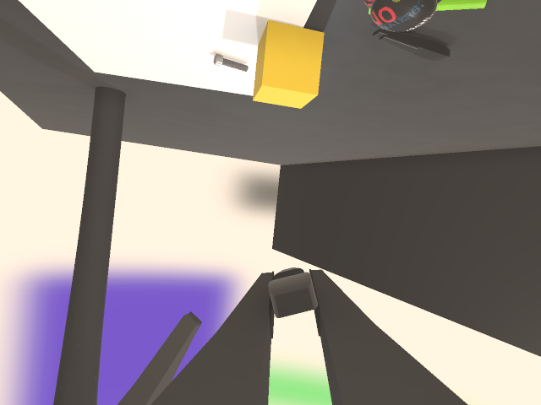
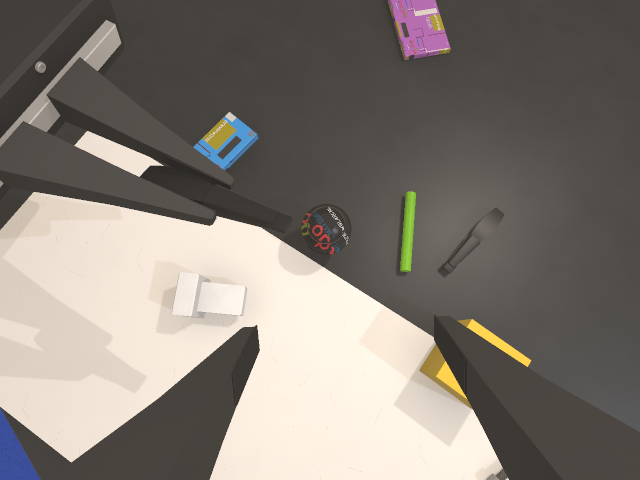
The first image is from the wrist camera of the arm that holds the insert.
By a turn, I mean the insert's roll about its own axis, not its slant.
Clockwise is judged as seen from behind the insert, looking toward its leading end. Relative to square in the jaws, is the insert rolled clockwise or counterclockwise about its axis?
Counterclockwise
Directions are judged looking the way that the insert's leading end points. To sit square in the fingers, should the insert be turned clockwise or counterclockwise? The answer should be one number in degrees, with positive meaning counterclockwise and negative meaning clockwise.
-11
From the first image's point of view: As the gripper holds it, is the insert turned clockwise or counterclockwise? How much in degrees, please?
Counterclockwise, 11 degrees
